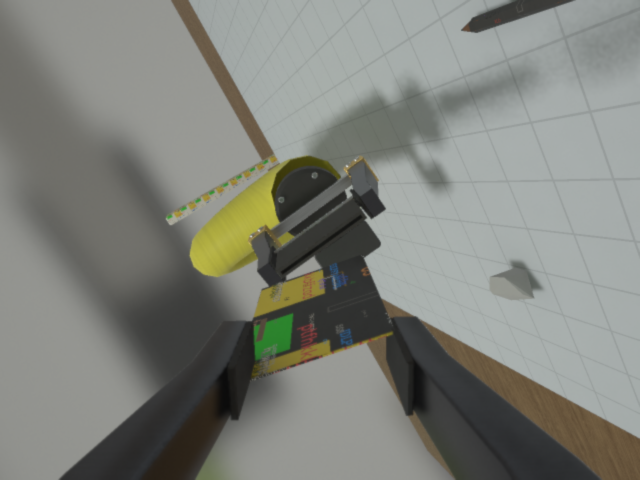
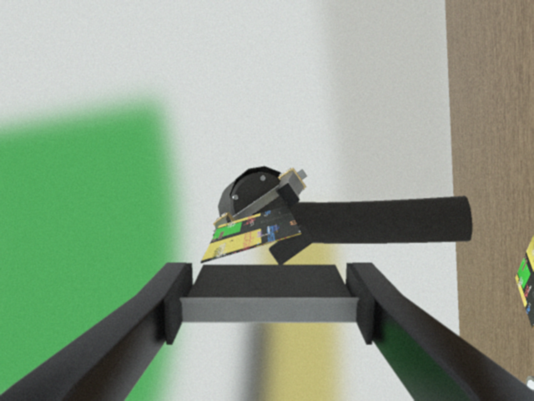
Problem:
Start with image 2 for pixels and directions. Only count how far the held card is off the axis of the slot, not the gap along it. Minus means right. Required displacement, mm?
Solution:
-9.7 mm
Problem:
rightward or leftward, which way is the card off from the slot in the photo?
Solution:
leftward
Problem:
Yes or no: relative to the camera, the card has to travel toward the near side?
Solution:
No
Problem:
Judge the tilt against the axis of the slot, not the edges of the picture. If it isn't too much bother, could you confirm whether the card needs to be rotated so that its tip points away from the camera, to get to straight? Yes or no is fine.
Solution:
Yes
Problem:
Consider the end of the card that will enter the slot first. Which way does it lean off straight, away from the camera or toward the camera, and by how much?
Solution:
Toward the camera, 2°
